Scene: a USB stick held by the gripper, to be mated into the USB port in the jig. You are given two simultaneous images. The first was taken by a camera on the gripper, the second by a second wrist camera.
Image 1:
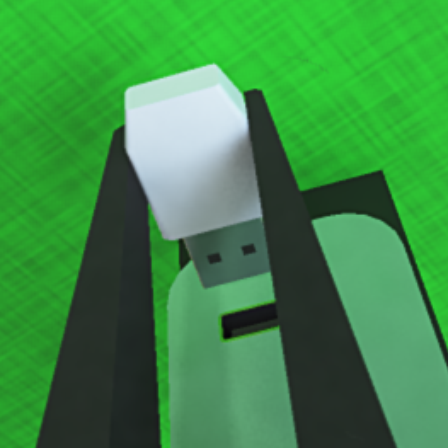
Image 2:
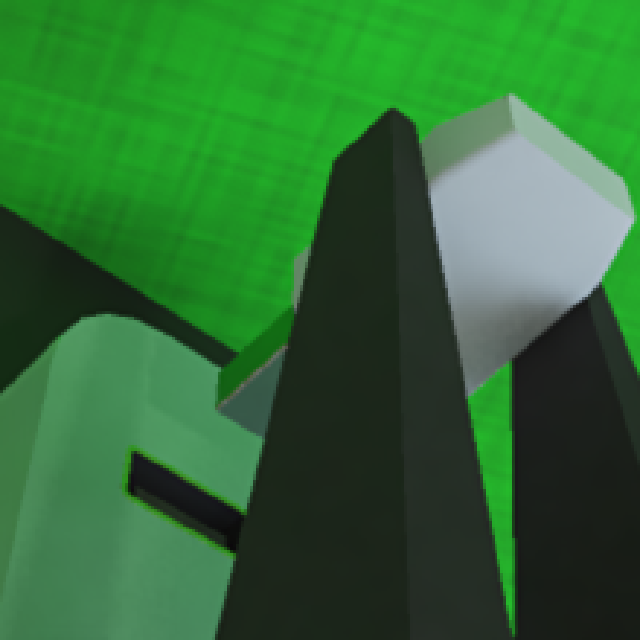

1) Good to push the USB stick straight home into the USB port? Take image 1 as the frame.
Yes. It's lined up and straight, so guide it straight in.
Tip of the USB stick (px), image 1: [240, 269]
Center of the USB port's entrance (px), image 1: [259, 318]
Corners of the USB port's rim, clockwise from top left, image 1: [220, 315], [295, 296], [299, 321], [223, 340]
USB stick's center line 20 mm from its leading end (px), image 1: [203, 171]
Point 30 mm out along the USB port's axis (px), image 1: [206, 176]
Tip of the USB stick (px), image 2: [271, 426]
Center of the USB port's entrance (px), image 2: [187, 504]
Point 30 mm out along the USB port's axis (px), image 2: [429, 287]
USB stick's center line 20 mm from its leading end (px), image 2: [436, 278]
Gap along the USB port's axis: 1.10 cm
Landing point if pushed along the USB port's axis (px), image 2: [186, 503]
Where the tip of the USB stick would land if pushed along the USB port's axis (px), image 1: [258, 318]

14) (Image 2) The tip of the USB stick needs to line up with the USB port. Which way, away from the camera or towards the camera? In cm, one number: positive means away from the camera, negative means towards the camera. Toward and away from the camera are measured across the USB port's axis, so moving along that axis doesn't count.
0.01
